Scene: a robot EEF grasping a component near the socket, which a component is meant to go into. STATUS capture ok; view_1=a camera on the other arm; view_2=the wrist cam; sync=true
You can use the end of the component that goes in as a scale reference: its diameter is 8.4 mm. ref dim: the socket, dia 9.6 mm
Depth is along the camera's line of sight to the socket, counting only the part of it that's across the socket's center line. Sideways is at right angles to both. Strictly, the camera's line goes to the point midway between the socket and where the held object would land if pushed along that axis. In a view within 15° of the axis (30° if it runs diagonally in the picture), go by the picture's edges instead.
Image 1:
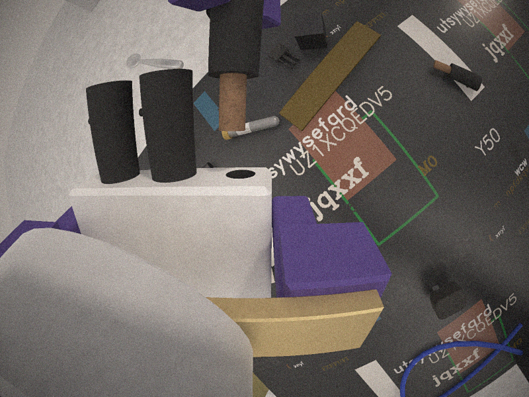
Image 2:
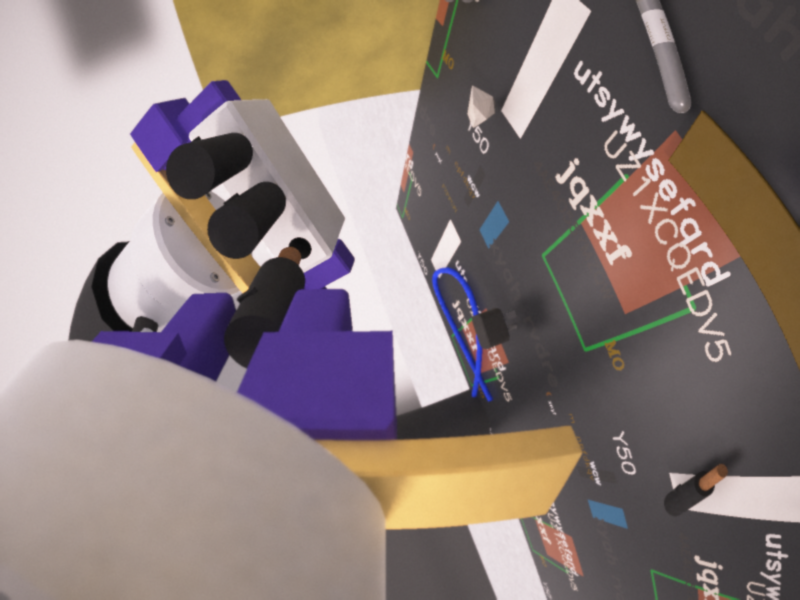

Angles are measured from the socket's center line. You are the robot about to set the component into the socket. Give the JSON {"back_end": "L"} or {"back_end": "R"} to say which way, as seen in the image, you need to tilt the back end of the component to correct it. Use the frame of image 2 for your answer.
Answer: {"back_end": "L"}

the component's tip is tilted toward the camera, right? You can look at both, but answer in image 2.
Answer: no

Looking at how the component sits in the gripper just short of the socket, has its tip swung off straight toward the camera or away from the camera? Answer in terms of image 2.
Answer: Its tip has swung 3° away from the camera.

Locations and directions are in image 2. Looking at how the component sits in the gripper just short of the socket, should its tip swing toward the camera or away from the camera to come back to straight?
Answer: Its tip should swing 3° toward the camera.

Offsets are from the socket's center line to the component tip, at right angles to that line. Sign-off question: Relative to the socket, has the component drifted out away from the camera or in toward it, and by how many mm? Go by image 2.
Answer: In toward the camera, 2.1 mm

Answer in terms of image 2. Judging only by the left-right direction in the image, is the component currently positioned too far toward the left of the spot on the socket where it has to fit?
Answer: Yes

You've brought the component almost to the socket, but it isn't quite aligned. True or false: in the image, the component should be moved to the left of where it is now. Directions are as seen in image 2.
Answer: False
